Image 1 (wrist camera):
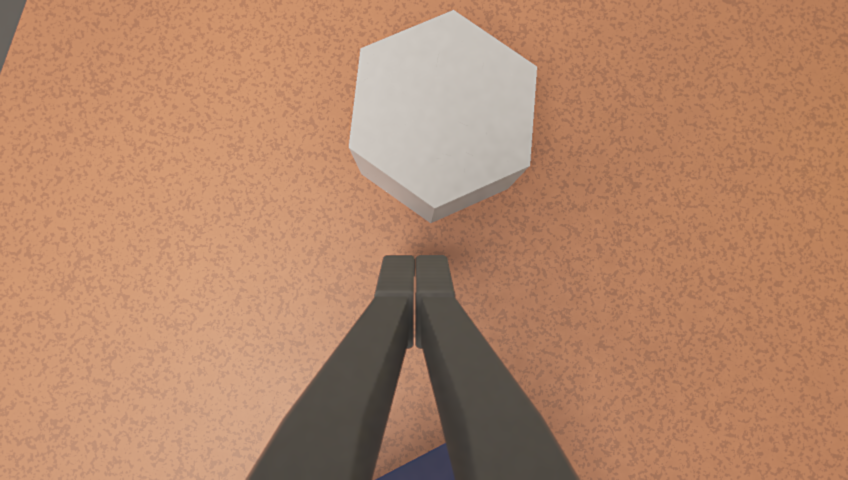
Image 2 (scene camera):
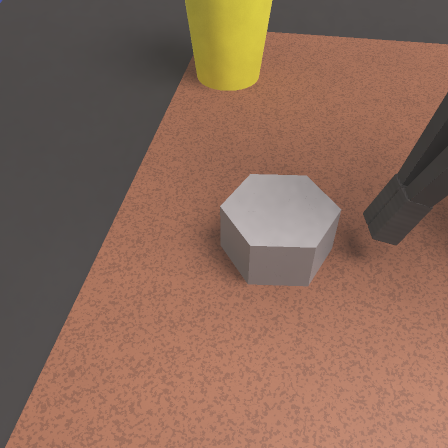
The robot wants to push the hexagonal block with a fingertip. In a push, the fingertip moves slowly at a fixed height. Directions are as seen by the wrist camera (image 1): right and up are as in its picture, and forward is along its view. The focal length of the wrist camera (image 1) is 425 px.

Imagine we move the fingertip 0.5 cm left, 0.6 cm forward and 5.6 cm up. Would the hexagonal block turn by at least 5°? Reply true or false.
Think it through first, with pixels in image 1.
The push goes from (415, 278) to (401, 110).
In image 1, it goes mostly up.
The center of mass is at (441, 125). Projected to the push's height, it's at (442, 119).
The push's line passes left of the center of mass.
Pushing up, left of the center of mass, turns it clockwise.
Answer: true

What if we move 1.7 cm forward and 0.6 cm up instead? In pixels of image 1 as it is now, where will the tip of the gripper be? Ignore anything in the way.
(416, 257)
